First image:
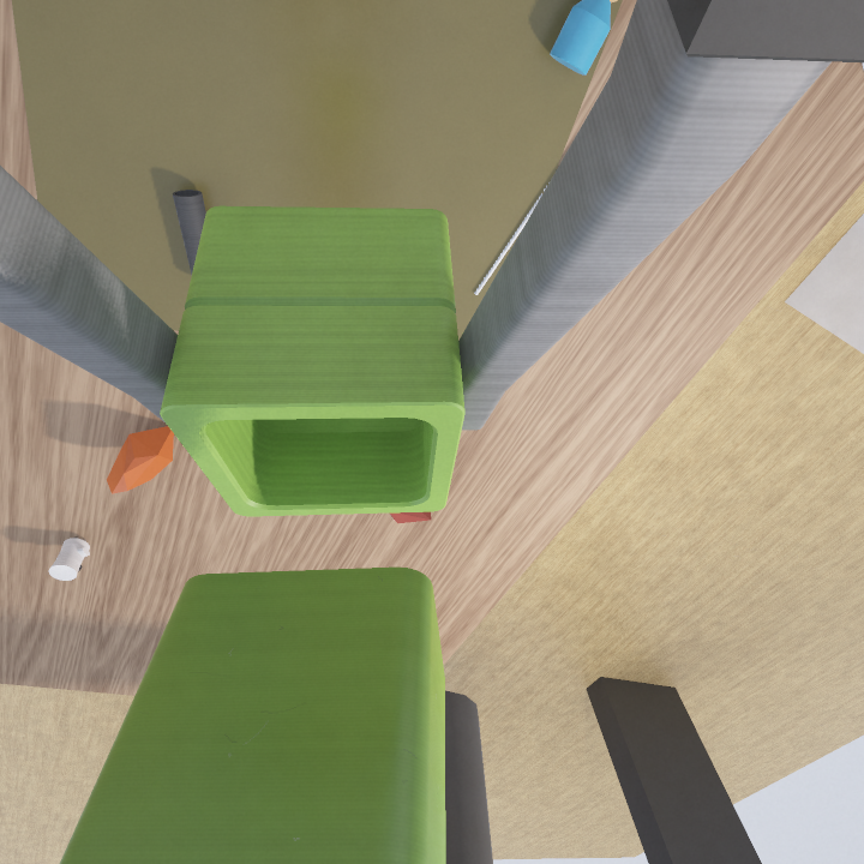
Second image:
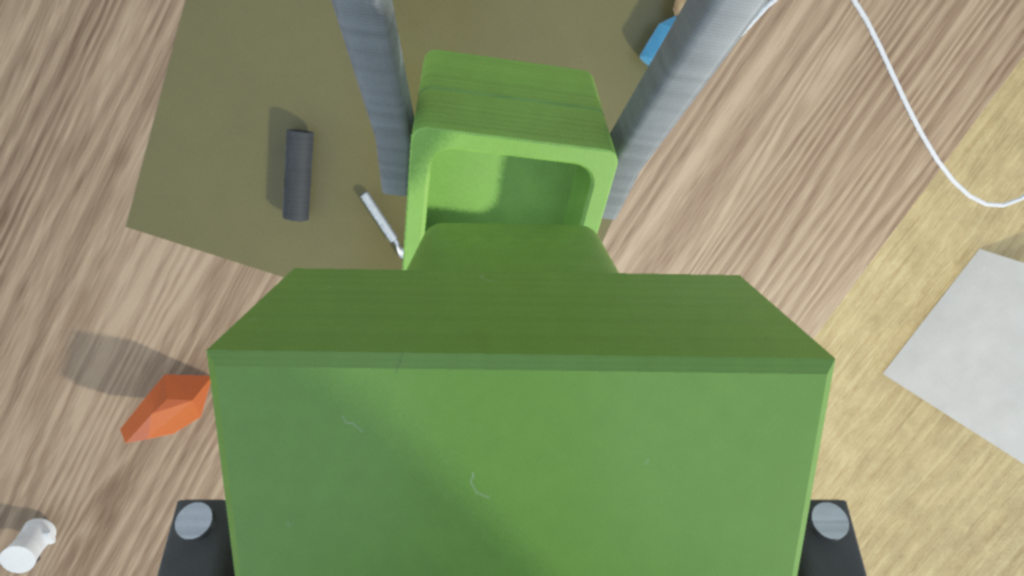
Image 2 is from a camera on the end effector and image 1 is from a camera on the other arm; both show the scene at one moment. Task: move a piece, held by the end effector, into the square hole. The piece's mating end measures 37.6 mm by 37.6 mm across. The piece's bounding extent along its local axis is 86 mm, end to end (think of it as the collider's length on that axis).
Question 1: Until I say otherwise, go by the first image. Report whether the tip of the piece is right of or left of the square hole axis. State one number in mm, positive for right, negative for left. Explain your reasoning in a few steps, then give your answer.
Tip at (326, 640), square hole at (330, 471)
Gap along the axis ≈ 31.0 mm
Pushed straight in, it lands at (334, 471)
Its miss has a component of 4.0 px right
Scale that way ≈ 5.25 px/mm
Offset = 4.0 / 5.25 = 0.8 mm
=> 0.8

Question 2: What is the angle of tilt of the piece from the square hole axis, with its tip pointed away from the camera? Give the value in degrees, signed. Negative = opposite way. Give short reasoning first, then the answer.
If it were straight, the piece would be seen about 82° from end-on
It's seen about 61° from end-on
Its tail end leans 82 - 61 = 21° closer to the camera, so its tip points farther from the camera
=> 21

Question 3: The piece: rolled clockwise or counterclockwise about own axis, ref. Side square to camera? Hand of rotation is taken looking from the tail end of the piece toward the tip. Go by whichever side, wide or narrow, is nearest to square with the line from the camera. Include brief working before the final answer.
Across its tip, its midline runs from (216, 643) to (439, 637)
Square to the camera, that would run from (210, 625) to (437, 655)
So it's rolled about 17° counterclockwise
=> Counterclockwise

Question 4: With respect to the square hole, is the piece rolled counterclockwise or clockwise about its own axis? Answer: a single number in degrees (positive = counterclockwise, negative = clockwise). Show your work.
Across its tip, its midline runs from (216, 643) to (439, 637)
Matched to the square hole, that would run from (212, 636) to (439, 645)
So it's rolled about 7° counterclockwise
=> 7

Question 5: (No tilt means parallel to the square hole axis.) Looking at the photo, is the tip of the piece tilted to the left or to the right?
To the right.

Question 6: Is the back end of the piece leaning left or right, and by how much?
Left, 7°
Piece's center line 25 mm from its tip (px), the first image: (293, 820)
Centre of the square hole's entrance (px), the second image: (503, 225)
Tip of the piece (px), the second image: (510, 309)
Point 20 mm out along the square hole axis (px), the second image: (505, 276)
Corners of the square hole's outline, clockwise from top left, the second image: (431, 148), (596, 167), (562, 290), (420, 277)
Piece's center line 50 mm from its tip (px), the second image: (512, 425)
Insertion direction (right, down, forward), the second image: [-0.03, -0.65, 0.76]
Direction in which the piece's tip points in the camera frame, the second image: [-0.01, -0.30, 0.95]
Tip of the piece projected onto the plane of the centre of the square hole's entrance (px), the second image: (506, 226)
